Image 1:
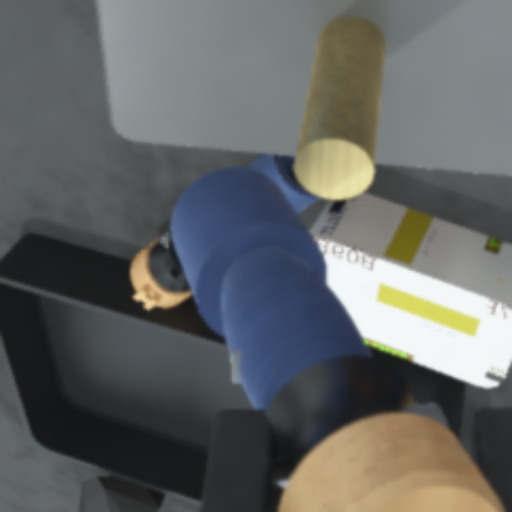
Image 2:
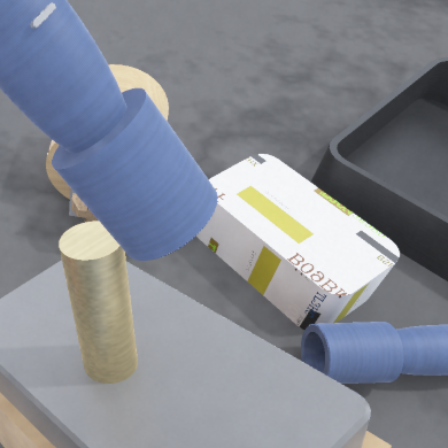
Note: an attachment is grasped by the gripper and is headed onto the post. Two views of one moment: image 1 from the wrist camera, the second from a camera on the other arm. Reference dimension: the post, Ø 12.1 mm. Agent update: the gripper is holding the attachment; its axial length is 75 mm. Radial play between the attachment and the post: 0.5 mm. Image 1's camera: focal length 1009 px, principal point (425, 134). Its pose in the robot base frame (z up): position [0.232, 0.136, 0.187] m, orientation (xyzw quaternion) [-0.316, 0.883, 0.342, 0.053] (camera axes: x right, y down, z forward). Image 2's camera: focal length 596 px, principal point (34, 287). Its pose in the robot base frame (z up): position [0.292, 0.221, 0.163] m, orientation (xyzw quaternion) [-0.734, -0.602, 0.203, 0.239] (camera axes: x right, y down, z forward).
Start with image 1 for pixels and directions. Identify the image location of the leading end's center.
(230, 221)
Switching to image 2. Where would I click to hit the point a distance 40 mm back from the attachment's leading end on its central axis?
(16, 24)
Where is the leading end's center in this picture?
(170, 222)
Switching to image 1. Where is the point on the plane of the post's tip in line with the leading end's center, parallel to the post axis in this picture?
(238, 191)
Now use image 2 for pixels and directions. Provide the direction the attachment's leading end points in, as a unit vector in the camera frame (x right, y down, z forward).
[0.64, 0.65, 0.42]
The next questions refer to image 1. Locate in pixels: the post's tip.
(333, 169)
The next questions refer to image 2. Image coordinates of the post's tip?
(90, 239)
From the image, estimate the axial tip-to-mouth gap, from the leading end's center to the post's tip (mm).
7 mm
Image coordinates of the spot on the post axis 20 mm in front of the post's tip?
(75, 143)
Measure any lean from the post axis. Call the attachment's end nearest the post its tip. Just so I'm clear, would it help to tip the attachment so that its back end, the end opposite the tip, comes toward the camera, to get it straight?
Yes
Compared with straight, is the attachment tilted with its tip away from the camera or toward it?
It's tilted with its tip toward the camera.
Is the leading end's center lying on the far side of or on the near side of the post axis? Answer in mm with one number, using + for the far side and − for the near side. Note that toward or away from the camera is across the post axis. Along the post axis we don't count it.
-7
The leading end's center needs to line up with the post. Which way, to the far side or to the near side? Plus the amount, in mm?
Far side, 7 mm
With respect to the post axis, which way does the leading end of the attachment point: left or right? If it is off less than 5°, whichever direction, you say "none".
Right
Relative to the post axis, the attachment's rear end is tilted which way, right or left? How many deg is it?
Left, 29°
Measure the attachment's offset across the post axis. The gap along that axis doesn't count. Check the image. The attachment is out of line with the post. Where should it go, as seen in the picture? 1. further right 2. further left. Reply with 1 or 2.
2
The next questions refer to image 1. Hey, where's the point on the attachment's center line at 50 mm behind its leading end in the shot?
(327, 407)
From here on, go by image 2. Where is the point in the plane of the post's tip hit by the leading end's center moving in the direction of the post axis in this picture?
(172, 254)
